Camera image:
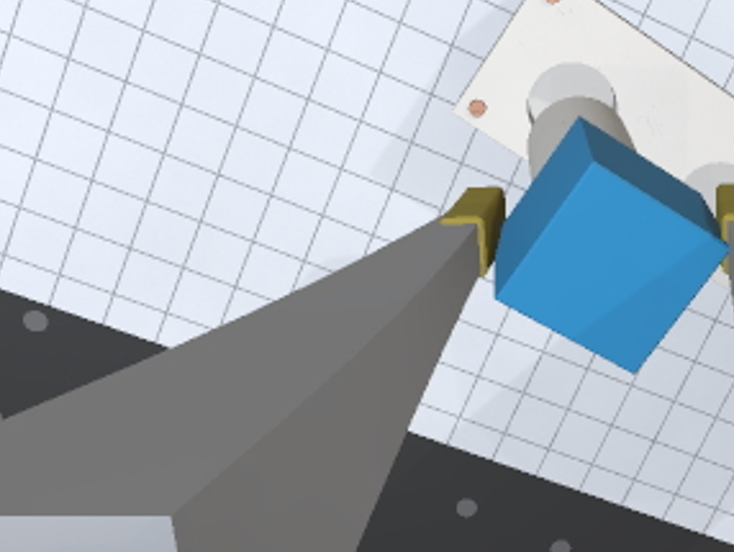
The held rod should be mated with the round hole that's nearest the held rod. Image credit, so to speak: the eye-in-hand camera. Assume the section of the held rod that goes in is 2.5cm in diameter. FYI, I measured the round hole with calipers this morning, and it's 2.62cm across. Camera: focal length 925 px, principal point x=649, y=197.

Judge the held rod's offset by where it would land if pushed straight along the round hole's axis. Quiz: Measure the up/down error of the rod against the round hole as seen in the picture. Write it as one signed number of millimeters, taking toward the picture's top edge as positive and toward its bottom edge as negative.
-1.6 mm

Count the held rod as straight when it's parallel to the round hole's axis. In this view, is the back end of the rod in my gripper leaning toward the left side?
No

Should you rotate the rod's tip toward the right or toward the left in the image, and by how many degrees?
Toward the right, 3°

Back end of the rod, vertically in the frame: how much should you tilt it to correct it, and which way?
6°, up

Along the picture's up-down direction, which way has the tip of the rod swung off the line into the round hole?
Upward

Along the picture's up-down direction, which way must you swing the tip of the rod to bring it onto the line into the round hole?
Downward
